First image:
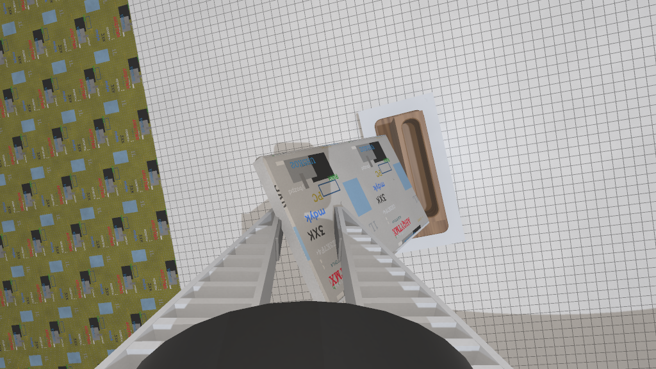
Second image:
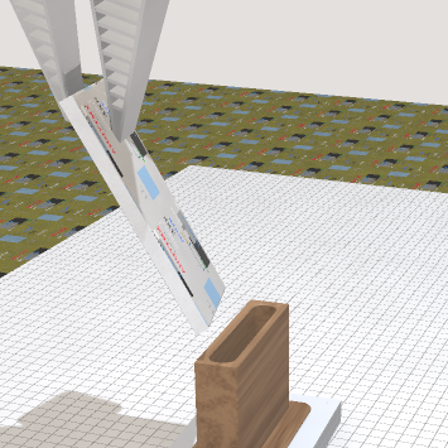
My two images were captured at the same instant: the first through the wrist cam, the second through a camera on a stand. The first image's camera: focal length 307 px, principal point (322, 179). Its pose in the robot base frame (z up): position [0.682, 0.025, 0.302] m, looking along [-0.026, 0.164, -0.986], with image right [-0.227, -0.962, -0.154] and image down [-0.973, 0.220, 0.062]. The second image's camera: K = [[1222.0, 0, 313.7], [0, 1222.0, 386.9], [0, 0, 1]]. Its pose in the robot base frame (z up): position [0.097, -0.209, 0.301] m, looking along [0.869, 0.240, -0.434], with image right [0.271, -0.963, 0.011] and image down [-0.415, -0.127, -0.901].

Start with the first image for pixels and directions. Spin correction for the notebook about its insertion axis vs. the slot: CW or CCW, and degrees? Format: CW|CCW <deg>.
CW 15
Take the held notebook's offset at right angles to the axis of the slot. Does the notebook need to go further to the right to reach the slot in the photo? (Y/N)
Y
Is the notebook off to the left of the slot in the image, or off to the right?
It's off to the left.
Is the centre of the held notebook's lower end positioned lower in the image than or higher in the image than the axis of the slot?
Lower
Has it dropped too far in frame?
Yes
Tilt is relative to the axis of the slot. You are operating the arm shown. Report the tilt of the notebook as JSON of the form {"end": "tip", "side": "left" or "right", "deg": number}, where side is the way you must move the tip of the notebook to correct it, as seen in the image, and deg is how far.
{"end": "tip", "side": "left", "deg": 28}
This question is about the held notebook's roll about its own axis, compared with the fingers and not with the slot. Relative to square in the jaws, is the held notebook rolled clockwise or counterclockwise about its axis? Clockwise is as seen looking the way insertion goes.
Counterclockwise
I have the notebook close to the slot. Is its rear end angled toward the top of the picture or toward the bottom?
Bottom
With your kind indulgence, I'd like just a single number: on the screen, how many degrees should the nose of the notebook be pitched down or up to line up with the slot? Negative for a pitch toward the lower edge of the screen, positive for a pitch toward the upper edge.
-8°
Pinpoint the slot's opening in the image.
(420, 168)
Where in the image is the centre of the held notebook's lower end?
(402, 179)
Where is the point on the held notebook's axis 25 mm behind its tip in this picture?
(389, 185)
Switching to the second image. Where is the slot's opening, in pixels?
(244, 331)
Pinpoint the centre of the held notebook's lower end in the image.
(211, 310)
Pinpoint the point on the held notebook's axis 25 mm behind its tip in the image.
(188, 269)
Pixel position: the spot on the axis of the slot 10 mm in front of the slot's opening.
(244, 314)
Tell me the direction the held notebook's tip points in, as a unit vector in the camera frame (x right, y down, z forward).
[0.47, 0.83, 0.28]
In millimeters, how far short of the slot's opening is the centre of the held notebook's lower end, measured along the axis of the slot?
12.2 mm
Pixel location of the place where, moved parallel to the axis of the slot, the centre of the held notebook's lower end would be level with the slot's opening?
(212, 331)
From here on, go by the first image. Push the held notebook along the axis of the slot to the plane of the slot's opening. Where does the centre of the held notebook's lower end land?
(401, 178)
